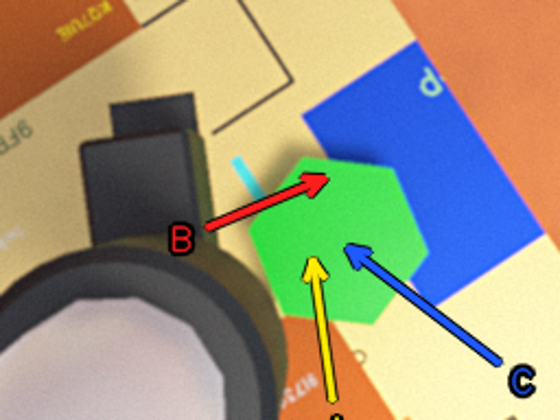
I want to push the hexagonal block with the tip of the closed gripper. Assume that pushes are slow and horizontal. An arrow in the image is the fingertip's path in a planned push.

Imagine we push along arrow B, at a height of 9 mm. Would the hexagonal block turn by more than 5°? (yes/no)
yes
